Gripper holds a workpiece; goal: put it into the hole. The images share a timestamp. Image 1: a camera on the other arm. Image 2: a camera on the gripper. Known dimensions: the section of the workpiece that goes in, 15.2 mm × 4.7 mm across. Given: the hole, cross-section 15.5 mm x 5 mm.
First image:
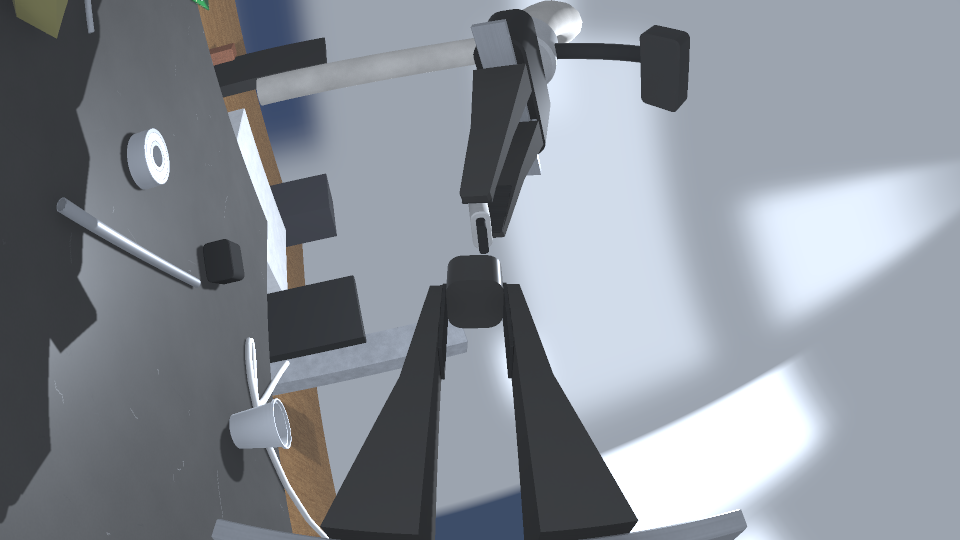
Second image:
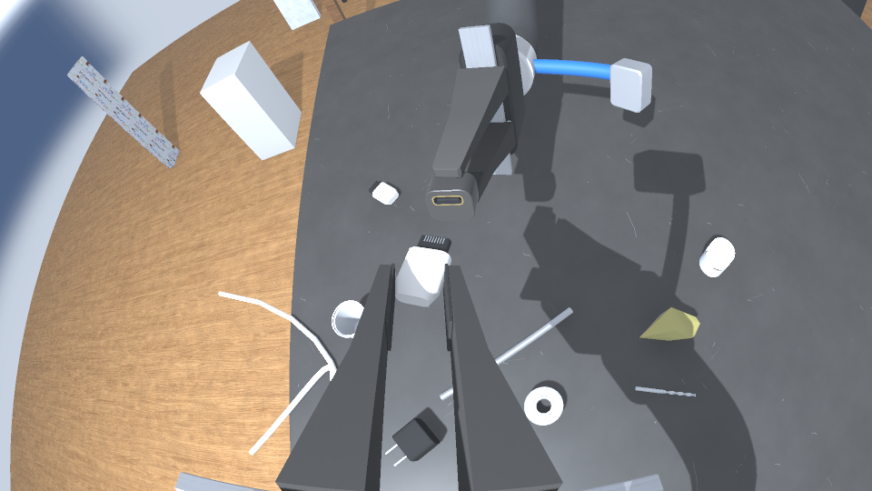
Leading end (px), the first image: (483, 240)
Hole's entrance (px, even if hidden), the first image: (484, 279)
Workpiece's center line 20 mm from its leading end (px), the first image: (480, 221)
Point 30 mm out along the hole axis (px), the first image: (482, 239)
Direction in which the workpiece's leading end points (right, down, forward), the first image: [0.06, 0.54, -0.84]
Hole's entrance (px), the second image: (447, 200)
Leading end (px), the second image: (436, 239)
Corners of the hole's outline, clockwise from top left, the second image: (432, 197), (460, 196), (462, 203), (434, 204)
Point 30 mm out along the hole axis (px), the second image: (435, 241)
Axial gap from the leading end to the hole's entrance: 28.9 mm
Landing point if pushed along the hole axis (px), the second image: (447, 200)
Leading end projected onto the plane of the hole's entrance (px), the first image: (484, 279)

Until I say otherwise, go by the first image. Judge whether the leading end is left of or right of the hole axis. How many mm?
0.0 mm

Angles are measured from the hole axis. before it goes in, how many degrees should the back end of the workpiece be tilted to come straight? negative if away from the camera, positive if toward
+6°

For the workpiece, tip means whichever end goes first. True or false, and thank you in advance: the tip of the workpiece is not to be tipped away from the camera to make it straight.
False

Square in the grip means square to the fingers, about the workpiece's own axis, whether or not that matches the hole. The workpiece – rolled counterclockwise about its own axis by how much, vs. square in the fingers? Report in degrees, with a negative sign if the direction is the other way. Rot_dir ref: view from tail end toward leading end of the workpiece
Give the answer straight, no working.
11

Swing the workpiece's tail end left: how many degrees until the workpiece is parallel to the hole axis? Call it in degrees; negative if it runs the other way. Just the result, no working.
-3

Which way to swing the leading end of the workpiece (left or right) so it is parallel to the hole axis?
Left

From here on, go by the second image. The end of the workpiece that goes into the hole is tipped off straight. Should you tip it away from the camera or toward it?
away

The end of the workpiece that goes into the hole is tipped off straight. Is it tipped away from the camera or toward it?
toward
